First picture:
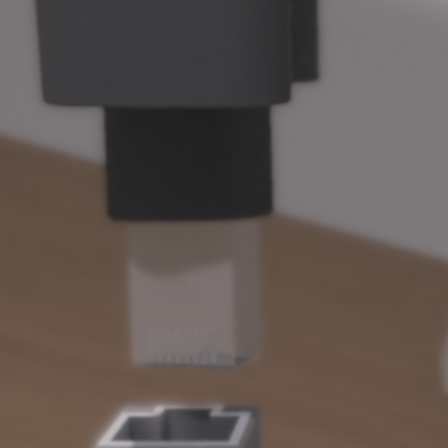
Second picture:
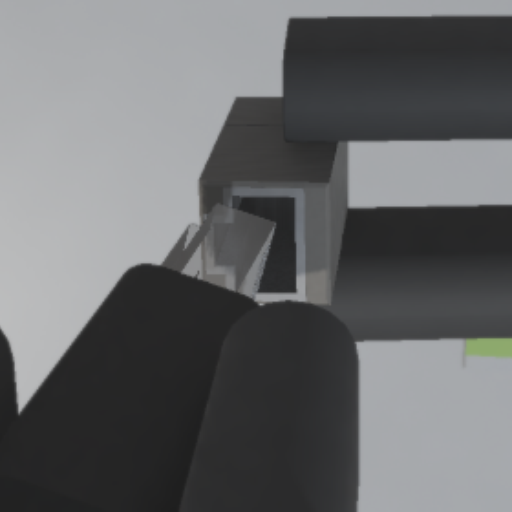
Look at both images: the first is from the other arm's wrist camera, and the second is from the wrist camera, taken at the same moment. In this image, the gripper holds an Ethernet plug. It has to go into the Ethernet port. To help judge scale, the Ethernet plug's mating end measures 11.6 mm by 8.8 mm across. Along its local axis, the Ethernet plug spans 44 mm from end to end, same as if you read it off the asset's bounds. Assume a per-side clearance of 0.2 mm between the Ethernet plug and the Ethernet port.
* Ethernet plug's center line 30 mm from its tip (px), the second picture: (126, 439)

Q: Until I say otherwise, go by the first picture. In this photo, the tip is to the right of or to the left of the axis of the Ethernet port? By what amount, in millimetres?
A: right, 2 mm

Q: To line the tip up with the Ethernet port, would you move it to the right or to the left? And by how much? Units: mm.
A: left, 2 mm
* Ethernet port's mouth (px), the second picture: (264, 245)
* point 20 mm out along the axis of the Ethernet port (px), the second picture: (234, 345)
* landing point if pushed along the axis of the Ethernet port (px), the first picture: (200, 420)

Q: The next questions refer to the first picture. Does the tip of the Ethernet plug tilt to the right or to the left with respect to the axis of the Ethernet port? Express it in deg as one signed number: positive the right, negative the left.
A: -1
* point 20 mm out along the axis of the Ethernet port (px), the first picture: (168, 239)

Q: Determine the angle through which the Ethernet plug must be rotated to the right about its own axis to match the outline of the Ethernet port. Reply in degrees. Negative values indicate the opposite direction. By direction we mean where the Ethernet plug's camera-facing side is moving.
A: 15

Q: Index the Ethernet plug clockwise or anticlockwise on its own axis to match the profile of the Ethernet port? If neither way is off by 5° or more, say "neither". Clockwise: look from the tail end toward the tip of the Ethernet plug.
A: anticlockwise
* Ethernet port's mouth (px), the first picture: (177, 428)
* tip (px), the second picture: (234, 257)
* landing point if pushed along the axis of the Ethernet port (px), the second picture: (244, 228)

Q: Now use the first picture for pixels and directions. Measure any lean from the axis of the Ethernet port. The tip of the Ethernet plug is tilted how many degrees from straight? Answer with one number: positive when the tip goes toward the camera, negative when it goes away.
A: +8°

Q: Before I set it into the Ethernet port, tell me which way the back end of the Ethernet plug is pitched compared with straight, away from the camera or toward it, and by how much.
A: Away from the camera by 8°
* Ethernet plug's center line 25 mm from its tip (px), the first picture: (190, 122)

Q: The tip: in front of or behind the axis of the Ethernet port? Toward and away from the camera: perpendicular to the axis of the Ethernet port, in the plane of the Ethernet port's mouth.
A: behind
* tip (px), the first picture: (198, 361)
